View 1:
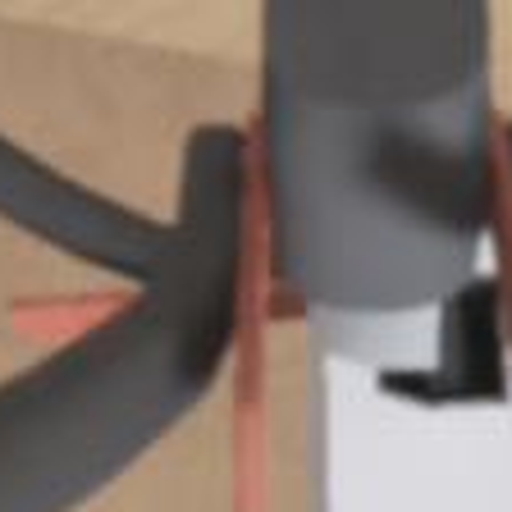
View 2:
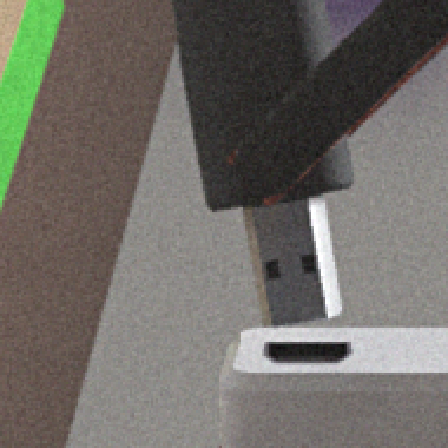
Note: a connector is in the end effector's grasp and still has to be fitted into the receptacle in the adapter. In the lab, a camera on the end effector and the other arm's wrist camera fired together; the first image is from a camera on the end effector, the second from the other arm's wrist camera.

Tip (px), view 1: [377, 314]
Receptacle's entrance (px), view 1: [441, 340]
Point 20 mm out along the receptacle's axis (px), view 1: [406, 217]
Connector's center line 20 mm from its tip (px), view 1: [376, 130]
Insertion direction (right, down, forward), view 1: [0.14, 0.43, 0.89]
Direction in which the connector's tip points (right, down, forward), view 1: [0.01, 0.57, 0.82]
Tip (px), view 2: [302, 320]
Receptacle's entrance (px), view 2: [307, 352]
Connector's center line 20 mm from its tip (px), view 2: [267, 116]
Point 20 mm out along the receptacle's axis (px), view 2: [305, 156]
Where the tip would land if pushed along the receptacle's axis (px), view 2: [302, 361]
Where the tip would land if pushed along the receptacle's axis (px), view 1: [385, 338]
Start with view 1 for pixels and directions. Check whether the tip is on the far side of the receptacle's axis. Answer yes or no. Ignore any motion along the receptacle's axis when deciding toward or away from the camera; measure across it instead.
Yes
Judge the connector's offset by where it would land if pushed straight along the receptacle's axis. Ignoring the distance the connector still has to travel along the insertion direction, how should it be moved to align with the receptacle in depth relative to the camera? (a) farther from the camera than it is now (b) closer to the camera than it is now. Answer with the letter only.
b
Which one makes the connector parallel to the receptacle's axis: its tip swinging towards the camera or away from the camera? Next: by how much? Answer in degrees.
7.3° away
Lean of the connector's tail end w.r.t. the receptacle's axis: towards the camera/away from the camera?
Away
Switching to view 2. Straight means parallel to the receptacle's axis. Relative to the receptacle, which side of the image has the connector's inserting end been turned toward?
Right
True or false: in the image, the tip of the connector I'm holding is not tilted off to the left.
True
